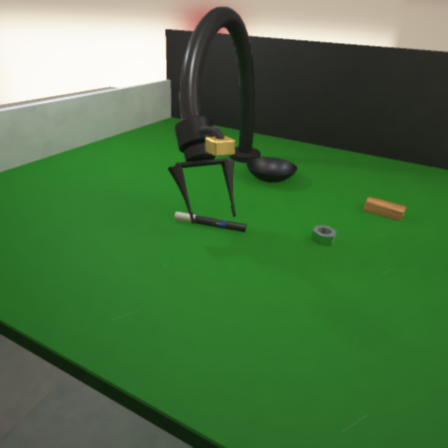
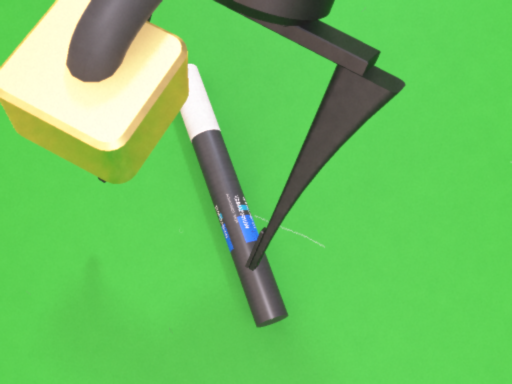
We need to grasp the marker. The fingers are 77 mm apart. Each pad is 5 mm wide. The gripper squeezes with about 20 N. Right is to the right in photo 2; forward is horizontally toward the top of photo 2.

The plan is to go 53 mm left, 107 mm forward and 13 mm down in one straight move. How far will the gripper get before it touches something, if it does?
All the way
